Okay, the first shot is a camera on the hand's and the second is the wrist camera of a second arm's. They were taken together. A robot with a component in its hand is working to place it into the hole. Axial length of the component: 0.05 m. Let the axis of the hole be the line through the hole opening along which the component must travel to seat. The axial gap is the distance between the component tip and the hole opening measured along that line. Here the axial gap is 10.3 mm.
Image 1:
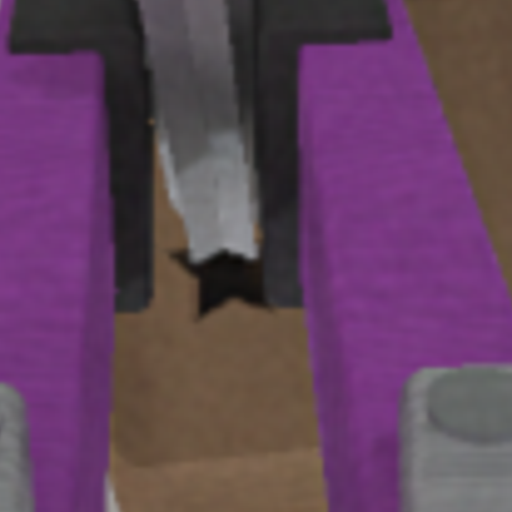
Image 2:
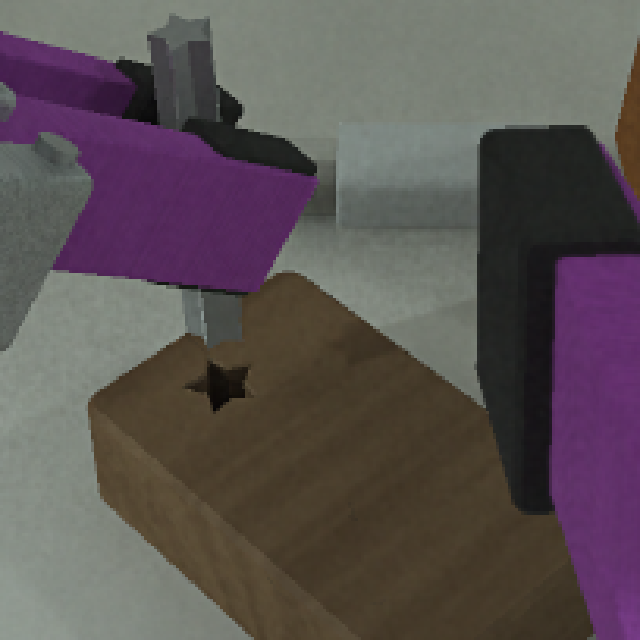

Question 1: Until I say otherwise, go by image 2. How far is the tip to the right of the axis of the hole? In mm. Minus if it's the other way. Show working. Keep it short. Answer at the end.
Tip at [217, 329], hole at [223, 382]
Gap along the axis ≈ 10.3 mm
Pushed straight in, it lands at [221, 381]
Its miss has a component of 1.3 px to the left
Scale that way ≈ 7.26 px/mm
Offset = 1.3 / 7.26 = 0.2 mm
Answer: -0.2

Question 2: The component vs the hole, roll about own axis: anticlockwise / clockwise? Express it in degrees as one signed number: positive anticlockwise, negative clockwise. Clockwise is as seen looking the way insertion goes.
-4

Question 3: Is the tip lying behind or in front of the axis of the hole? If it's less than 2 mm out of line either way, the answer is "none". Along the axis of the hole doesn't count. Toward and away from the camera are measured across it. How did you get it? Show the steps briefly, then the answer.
Image 2: tip at [217, 329], hole at [223, 382]
Image 1: tip at [223, 219], hole at [228, 263]
Let g be the gap along the axis, d the offset away from image 2's camera, and s the offset to the right in image 2
s ≈ -0.2 mm
In image 2 it looks 7.2 mm out along the axis: 0.68 g + 0.73 d = 7.2
In image 1 it looks -0.3 mm across the axis (right is positive): -0.83 d + 0.56 s = -0.3
Solving: g = 10.3 mm, d = 0.2 mm
Answer: none

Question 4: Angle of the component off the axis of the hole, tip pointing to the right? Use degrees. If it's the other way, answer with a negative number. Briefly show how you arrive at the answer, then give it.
Tip at [217, 329]
30 mm back along its center line: [196, 157]
If it were straight, that would be at [203, 160]
The difference has a component of 5.9 px to the left
At about 7.97 px/mm, that's 5.9 / 7.97 = 0.7 mm
Its upper end leans asin(0.7 / 30) = 1° that way, so its tip points to the right
Answer: 1

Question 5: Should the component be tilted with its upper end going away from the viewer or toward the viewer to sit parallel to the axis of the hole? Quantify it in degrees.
toward, 1°
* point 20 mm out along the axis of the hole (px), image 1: [223, 171]
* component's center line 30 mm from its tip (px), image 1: [197, 58]
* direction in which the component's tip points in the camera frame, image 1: [0.08, 0.50, 0.86]
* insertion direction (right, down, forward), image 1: [0.05, 0.51, 0.86]
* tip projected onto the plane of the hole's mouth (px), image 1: [225, 264]
